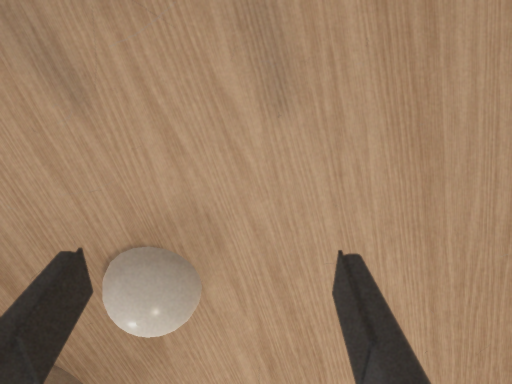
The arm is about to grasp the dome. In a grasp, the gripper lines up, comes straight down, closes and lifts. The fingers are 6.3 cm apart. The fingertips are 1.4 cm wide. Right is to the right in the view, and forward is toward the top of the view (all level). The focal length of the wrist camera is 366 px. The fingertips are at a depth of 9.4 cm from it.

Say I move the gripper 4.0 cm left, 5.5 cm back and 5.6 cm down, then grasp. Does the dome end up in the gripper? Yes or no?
Yes

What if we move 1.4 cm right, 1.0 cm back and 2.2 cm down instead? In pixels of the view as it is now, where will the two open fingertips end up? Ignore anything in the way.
(166, 249) and (360, 251)

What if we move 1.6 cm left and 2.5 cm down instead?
(67, 219) and (267, 221)

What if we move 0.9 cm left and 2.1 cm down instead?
(85, 225) and (291, 227)

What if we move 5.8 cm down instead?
(147, 173) and (306, 175)

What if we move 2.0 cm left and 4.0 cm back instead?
(49, 373) and (255, 374)

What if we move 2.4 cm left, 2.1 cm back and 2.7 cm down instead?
(63, 265) and (244, 267)

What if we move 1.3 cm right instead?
(138, 270) and (384, 272)
